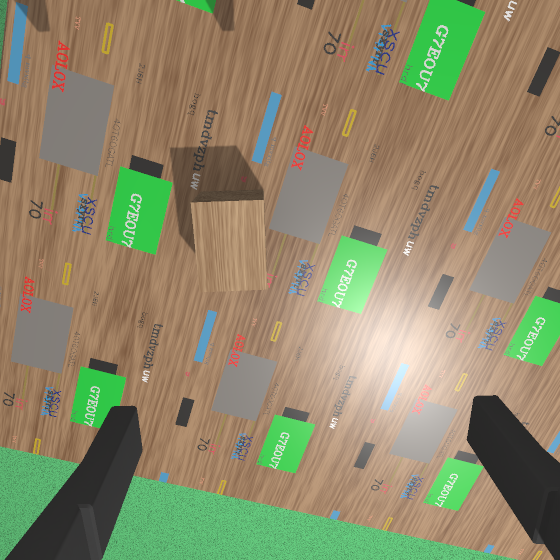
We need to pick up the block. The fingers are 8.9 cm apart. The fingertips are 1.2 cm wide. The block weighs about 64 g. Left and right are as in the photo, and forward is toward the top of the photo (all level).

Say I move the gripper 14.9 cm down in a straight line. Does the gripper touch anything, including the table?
No
